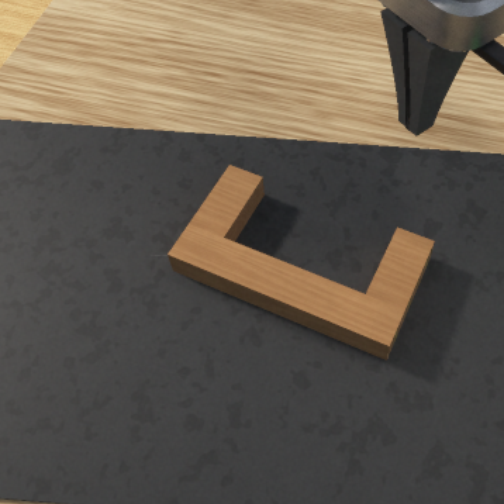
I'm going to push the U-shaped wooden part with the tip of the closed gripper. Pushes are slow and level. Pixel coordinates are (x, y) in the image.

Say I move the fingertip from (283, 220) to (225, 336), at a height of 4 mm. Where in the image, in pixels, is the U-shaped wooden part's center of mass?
(295, 268)

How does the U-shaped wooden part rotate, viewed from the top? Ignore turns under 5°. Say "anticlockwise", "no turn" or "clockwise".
anticlockwise
